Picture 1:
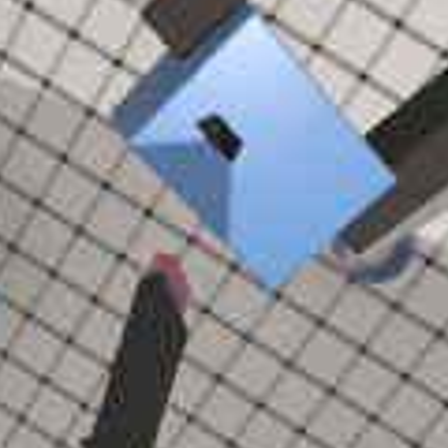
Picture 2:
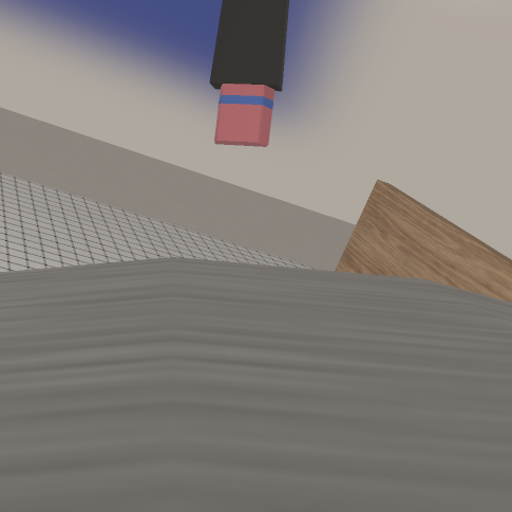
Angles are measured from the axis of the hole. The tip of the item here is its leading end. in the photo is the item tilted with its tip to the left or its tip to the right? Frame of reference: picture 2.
left
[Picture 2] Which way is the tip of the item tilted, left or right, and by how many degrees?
Left, 5 degrees
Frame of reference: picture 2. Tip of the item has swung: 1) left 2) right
1
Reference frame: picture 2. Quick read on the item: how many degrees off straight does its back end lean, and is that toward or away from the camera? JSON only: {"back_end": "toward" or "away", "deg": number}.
{"back_end": "away", "deg": 20}
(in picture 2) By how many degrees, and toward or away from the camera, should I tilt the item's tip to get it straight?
20 degrees, away from the camera.
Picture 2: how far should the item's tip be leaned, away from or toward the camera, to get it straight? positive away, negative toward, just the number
+20°
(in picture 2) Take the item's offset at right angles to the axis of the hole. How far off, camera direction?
12.9 mm too far from the camera.
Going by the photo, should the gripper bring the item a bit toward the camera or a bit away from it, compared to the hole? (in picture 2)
A bit toward the camera, 12.9 mm.
